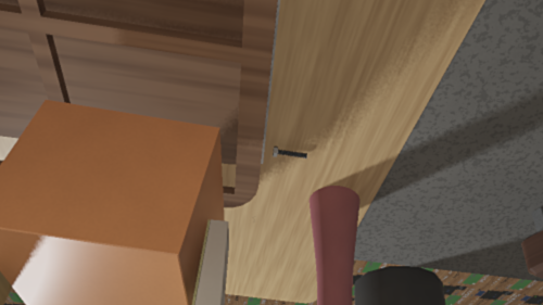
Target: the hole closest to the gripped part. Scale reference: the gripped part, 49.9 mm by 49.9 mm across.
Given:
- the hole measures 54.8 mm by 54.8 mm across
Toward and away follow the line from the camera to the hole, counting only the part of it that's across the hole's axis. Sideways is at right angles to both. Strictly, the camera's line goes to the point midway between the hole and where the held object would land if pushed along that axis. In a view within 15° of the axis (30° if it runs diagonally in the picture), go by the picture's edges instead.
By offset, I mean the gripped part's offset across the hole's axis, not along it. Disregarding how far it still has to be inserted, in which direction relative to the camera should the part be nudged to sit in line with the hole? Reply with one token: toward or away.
toward
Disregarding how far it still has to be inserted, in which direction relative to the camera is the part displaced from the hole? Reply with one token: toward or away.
away
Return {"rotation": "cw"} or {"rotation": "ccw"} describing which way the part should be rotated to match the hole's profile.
{"rotation": "cw"}
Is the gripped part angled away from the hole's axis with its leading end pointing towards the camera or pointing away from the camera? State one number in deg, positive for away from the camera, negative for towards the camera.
-6
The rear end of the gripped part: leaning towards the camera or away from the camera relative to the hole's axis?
away
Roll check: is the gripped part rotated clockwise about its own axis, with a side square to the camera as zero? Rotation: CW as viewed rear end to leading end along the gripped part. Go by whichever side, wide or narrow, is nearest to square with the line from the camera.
no
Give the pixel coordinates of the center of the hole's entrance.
(154, 126)
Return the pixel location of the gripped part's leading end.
(147, 173)
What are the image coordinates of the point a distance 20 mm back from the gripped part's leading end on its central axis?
(127, 220)
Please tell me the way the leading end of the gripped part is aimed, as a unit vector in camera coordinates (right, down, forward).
[0.10, -0.80, 0.59]
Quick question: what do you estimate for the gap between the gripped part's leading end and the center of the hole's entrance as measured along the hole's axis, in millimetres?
13.1
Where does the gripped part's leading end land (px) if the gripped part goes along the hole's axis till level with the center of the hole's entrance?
(156, 147)
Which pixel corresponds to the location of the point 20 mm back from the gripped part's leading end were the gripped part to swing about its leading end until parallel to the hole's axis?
(132, 217)
